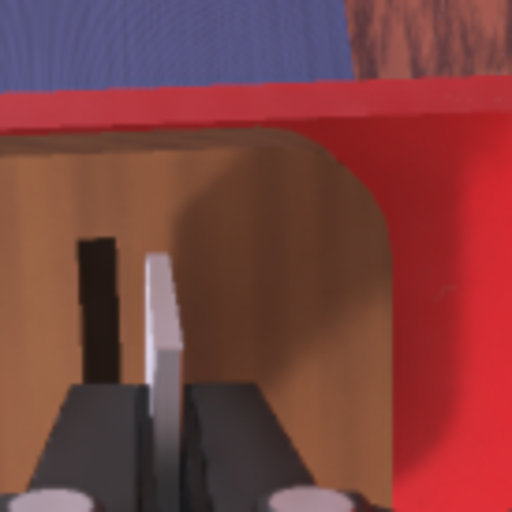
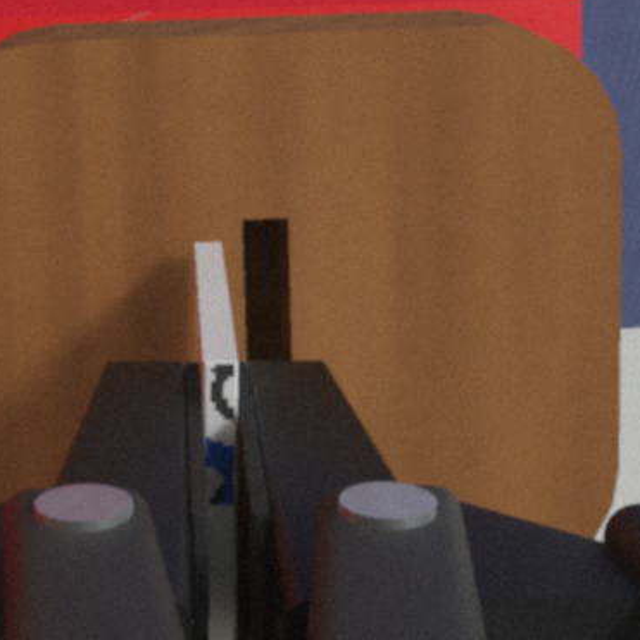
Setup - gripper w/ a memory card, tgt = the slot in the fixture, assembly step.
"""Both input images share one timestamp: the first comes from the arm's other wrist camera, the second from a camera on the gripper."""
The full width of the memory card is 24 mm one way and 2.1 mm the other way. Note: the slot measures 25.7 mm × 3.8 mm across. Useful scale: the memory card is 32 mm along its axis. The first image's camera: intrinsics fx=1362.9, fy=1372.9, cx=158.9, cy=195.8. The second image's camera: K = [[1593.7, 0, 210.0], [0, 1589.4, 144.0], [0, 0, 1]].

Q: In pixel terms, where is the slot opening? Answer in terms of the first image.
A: (101, 368)
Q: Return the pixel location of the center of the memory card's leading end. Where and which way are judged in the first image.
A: (156, 378)
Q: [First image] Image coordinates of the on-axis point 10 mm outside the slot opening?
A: (100, 400)
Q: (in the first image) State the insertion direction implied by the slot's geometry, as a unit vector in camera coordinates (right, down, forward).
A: [-0.03, -0.17, 0.99]
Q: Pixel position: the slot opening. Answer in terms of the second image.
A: (269, 368)
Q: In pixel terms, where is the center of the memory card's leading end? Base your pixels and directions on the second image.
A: (207, 385)
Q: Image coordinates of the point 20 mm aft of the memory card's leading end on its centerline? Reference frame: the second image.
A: (214, 476)
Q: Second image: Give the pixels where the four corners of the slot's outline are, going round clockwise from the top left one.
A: (242, 219), (288, 217), (296, 512), (251, 514)
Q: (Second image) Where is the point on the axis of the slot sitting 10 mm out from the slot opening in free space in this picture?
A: (277, 407)
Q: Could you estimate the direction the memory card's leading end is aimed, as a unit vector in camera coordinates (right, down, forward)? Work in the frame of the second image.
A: [-0.03, -0.17, 0.99]
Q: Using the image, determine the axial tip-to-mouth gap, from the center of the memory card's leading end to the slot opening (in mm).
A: 4
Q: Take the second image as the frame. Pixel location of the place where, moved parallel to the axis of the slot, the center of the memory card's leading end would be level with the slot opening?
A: (206, 370)
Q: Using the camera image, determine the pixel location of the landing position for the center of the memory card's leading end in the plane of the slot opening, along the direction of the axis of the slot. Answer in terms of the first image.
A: (156, 366)
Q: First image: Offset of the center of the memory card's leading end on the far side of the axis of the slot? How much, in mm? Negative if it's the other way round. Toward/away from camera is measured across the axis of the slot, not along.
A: 0
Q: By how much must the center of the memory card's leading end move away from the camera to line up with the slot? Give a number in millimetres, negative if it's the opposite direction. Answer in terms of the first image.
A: 0
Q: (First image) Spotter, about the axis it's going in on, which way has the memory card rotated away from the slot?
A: Clockwise
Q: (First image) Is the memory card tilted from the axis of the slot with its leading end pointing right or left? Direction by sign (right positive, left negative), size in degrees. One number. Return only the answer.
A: 0.0
